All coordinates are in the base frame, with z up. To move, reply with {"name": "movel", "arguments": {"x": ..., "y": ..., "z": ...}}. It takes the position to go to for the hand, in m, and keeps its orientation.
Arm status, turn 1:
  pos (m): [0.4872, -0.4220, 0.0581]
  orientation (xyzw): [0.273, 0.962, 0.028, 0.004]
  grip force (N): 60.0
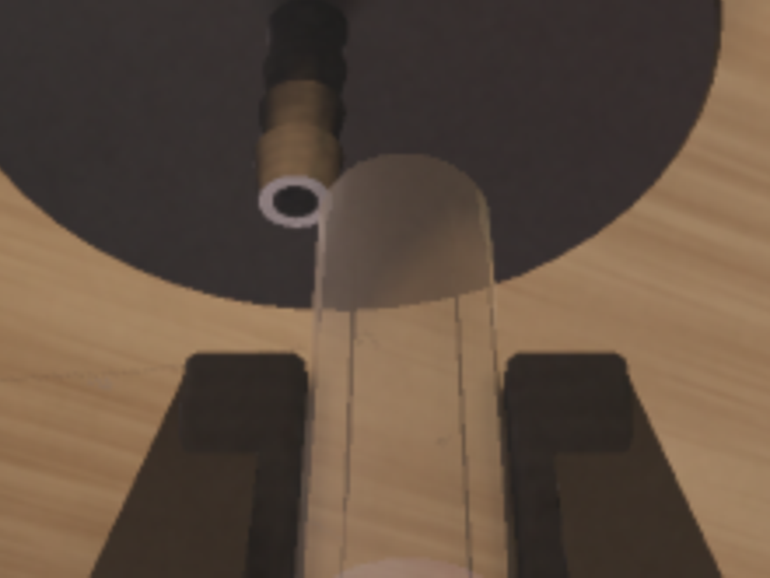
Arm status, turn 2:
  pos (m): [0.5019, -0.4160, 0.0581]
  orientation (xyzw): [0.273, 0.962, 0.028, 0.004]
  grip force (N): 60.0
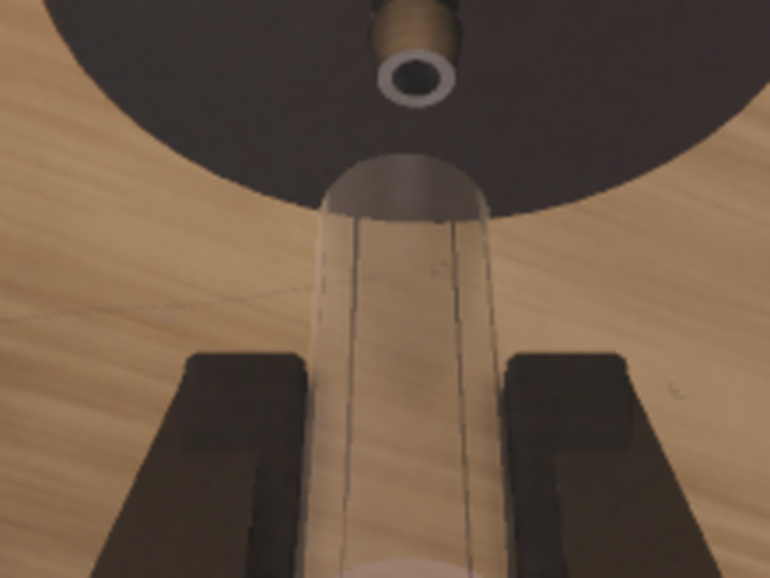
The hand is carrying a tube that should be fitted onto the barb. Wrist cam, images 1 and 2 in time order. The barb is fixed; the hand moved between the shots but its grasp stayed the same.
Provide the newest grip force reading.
60.0 N
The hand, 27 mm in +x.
{"name": "movel", "arguments": {"x": 0.5289, "y": -0.4160, "z": 0.0581}}
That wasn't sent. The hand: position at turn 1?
[0.4872, -0.4220, 0.0581]
